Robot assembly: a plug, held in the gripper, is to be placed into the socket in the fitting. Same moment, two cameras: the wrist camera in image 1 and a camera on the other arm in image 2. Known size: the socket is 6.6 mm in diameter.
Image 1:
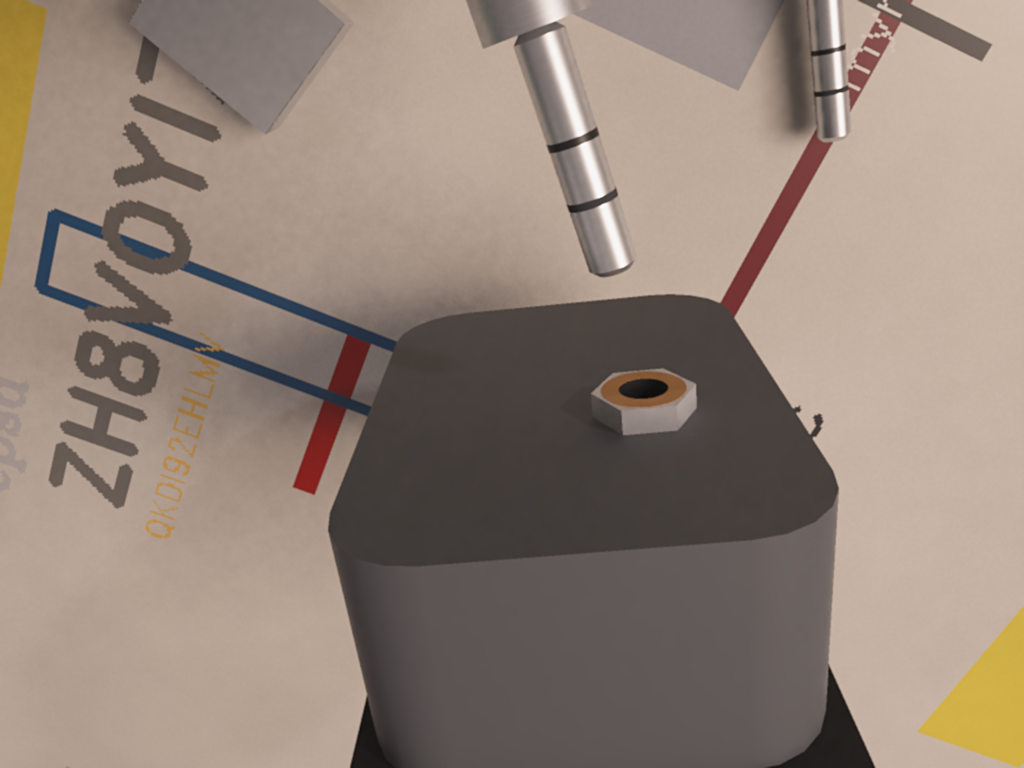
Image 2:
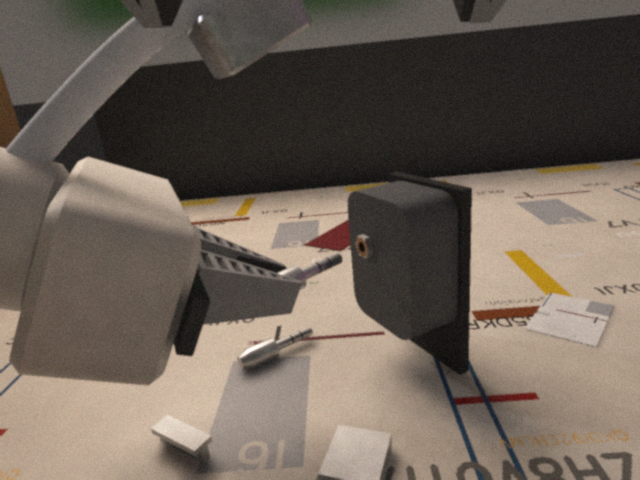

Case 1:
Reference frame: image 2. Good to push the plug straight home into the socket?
Not yet. Tilt the plug's rear end 7° up in the image and 12° away from the camera, pivoting on its leading end. Move the plug 2 mm up in the image and 2 mm away from the camera. Then slide it straight in.
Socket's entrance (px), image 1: (643, 388)
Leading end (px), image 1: (615, 270)
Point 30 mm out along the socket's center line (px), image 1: (632, 159)
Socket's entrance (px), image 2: (361, 247)
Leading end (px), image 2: (339, 257)
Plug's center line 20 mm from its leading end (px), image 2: (312, 270)
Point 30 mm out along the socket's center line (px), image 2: (315, 260)
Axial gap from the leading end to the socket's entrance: 16 mm
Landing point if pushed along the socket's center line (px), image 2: (364, 250)
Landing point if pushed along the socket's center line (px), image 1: (622, 387)
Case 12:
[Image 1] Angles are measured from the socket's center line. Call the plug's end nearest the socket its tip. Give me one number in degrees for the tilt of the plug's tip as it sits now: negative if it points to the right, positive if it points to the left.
-14°
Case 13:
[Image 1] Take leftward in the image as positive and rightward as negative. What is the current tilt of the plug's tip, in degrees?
-14°
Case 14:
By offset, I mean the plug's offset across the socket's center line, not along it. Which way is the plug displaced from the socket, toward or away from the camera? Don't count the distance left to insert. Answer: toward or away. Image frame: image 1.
away
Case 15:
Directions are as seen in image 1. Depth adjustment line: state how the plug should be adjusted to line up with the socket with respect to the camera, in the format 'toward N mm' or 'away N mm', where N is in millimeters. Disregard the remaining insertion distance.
toward 1 mm
